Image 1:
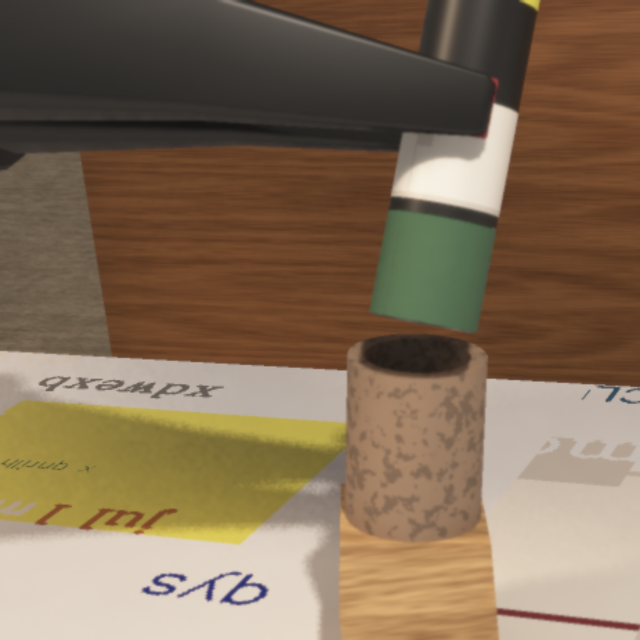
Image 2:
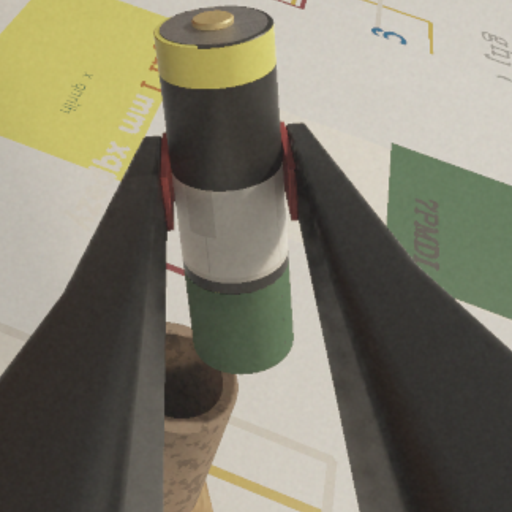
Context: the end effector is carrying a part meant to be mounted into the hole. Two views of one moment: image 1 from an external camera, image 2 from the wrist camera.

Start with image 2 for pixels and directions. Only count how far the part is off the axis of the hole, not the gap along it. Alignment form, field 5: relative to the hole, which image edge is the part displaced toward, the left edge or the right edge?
Right edge
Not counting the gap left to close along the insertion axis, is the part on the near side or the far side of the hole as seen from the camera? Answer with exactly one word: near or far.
far
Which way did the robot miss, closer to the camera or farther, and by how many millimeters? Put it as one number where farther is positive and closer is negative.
+6.2 mm
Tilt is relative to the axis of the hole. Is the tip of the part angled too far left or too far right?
Too far right
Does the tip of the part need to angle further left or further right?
Further left
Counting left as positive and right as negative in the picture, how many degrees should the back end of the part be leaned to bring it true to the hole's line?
-20°
